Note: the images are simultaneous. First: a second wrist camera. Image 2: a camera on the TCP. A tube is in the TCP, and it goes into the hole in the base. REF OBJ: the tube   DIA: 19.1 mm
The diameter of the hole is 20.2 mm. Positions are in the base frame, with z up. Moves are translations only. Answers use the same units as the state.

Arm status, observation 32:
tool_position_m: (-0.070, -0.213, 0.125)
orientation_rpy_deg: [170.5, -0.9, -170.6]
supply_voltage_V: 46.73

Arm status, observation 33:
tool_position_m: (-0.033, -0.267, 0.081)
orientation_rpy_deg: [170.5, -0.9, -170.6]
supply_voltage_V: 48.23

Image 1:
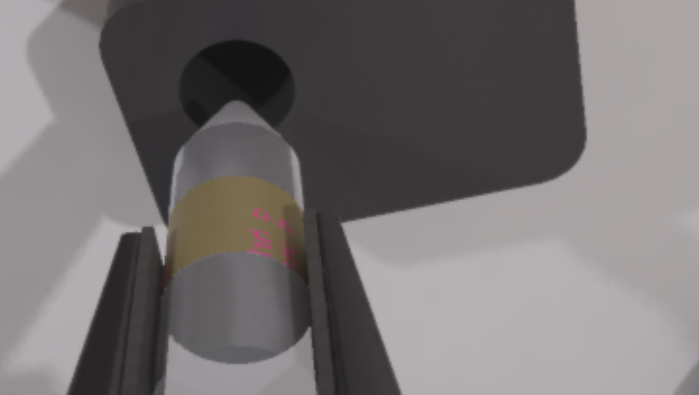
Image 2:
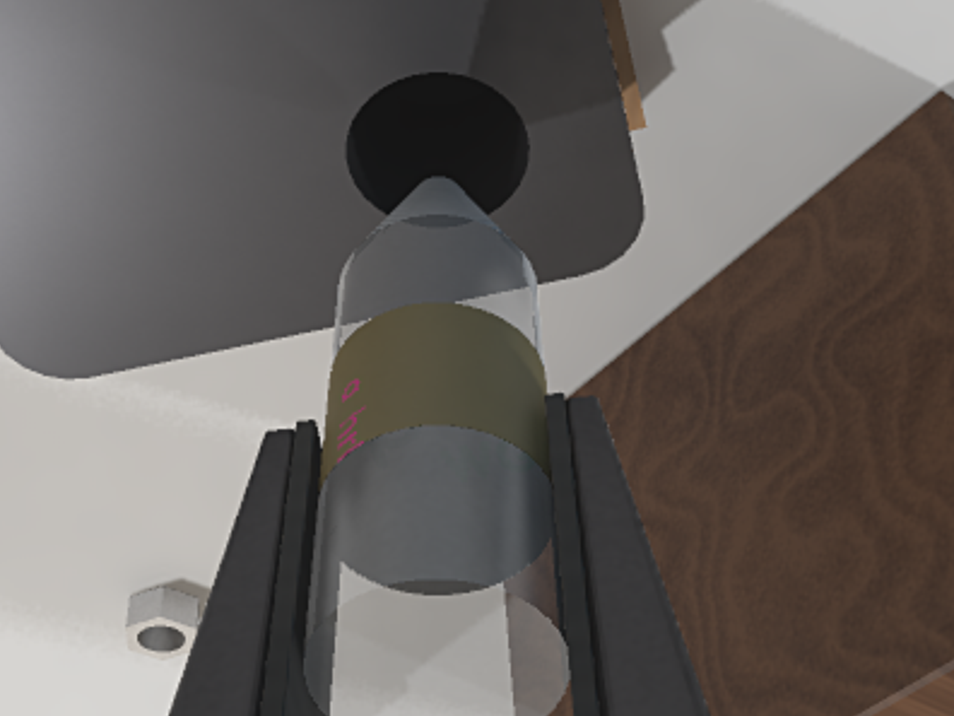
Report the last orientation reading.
[170.5, -0.9, -170.6]
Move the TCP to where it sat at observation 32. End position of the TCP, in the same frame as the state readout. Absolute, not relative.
(-0.070, -0.213, 0.125)
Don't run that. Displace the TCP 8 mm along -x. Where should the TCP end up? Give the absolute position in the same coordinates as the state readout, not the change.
(-0.041, -0.267, 0.081)
